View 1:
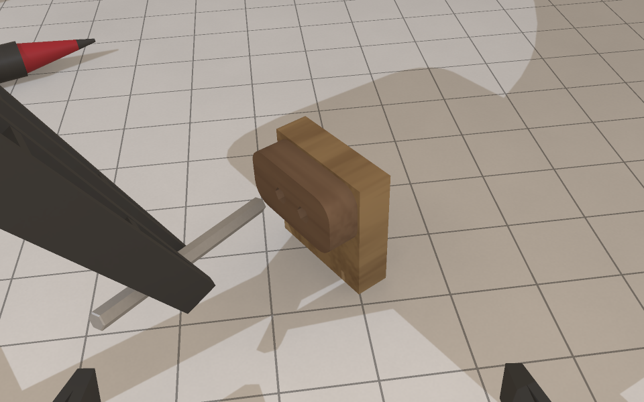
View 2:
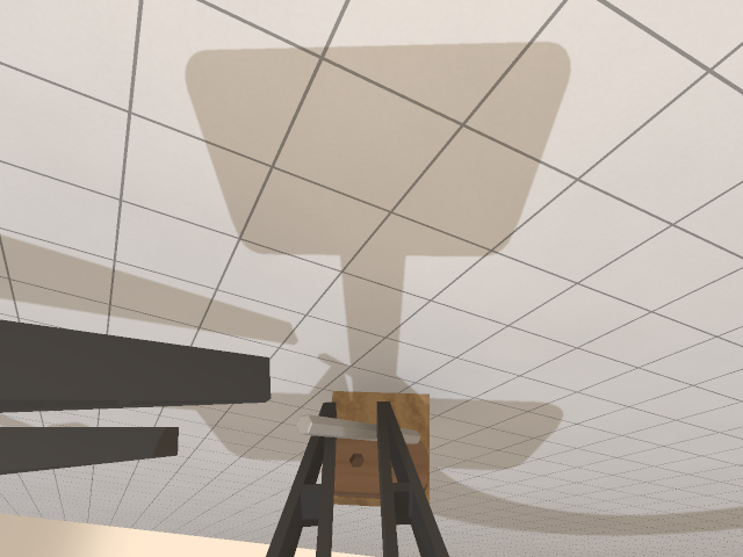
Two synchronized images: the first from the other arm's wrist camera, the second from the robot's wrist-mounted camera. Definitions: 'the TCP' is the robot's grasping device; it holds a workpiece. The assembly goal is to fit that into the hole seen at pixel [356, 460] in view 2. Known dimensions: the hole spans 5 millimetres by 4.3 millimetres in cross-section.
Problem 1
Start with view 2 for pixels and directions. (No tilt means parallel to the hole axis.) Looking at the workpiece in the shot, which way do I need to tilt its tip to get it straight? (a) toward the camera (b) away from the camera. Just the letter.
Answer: a
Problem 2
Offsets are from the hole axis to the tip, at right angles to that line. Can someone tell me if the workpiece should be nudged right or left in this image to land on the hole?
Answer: It should be nudged left.
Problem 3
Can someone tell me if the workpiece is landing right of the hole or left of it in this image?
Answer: It's landing right of it.
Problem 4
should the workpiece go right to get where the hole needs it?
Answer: no
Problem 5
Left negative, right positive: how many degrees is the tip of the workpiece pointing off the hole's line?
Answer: 26°
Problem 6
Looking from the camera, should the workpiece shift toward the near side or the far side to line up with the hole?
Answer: Near side
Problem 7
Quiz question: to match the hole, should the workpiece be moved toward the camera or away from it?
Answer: Toward it
